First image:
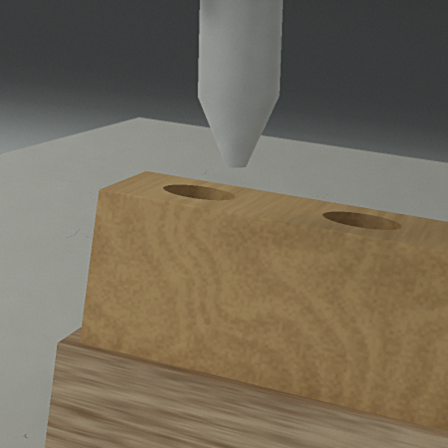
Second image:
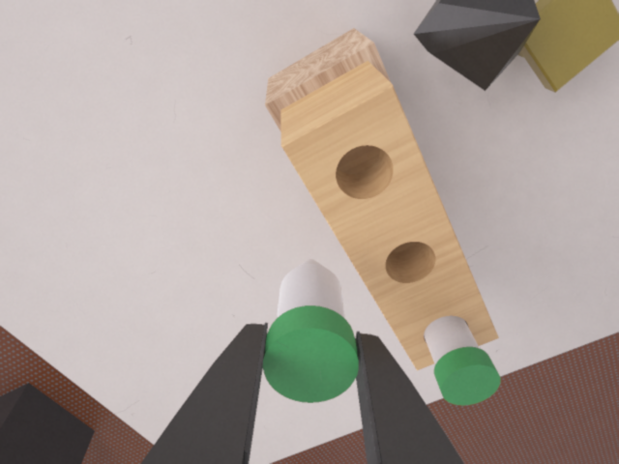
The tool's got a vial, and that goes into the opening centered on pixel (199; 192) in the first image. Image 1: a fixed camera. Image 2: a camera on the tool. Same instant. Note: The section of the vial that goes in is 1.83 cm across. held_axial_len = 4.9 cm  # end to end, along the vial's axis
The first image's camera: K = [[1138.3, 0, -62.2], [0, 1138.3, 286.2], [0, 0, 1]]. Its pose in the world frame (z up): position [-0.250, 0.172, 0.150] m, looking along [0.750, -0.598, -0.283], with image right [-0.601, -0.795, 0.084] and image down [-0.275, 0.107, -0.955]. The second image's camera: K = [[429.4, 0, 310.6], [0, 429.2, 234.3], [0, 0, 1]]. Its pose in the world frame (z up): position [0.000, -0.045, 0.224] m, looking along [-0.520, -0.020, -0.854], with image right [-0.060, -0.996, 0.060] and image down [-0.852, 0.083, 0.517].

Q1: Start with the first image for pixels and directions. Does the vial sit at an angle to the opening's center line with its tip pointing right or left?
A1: Right
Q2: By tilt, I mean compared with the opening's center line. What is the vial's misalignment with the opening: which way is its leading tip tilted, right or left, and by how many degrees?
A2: Right, 7.2 degrees
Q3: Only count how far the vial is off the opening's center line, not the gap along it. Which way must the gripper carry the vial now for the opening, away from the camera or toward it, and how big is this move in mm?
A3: Away from the camera, 31.7 mm.
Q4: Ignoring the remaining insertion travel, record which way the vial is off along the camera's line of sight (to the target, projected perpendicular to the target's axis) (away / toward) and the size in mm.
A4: Toward, 31.7 mm
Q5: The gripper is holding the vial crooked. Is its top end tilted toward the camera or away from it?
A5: away
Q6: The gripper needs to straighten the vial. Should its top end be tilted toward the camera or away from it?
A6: toward
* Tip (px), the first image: (236, 166)
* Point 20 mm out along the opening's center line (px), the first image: (210, 117)
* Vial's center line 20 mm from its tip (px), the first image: (238, 80)
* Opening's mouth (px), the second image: (364, 173)
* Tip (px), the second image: (310, 265)
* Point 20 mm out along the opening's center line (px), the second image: (376, 200)
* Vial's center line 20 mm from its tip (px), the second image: (310, 298)
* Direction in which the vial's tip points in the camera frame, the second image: [0.00, -0.42, 0.91]
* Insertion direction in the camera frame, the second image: [-0.06, -0.52, 0.85]
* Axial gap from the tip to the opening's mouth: 13.0 mm
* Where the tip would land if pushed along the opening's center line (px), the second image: (308, 244)
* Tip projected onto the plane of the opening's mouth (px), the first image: (227, 220)
